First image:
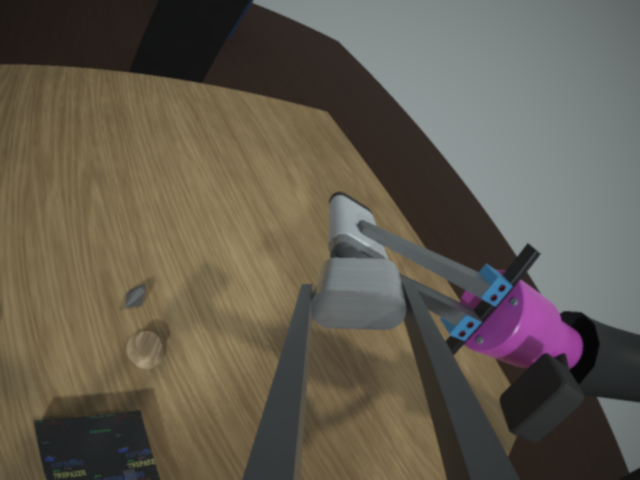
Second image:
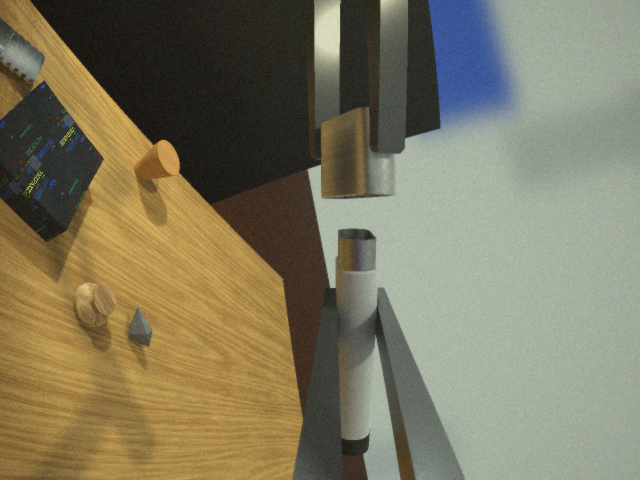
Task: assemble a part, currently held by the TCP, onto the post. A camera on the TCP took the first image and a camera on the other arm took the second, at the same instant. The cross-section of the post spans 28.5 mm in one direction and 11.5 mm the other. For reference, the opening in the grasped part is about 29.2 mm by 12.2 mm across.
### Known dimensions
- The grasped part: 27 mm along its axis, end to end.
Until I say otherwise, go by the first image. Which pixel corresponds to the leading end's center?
[358, 275]

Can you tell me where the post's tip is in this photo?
[360, 264]

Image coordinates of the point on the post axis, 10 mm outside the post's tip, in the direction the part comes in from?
[362, 275]

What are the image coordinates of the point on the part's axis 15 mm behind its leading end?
[358, 293]

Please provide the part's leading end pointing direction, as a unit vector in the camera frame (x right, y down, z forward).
[0.09, -0.36, 0.93]

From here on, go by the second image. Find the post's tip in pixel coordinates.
[355, 233]

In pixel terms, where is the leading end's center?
[356, 196]

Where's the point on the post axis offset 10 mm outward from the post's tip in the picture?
[356, 204]

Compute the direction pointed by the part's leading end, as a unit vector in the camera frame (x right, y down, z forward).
[0.01, 1.00, 0.09]

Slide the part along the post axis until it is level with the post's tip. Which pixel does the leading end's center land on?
[356, 232]

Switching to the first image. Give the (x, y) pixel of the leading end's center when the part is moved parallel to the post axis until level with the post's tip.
[356, 261]

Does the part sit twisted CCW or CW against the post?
It sits twisted 32.3° CCW.

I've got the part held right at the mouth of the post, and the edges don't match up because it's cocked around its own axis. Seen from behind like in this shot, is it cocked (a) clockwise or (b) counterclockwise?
b

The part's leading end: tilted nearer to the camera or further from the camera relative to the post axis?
Further

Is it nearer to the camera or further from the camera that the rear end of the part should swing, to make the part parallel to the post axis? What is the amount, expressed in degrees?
2.8° further

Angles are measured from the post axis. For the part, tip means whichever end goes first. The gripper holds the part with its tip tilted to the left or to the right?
The tip is tilted to the right.

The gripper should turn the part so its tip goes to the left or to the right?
So the tip goes to the left.

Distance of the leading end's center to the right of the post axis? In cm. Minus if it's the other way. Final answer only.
-0.14

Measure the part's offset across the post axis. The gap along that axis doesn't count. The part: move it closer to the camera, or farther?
Farther

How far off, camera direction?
1.7 mm too close to the camera.
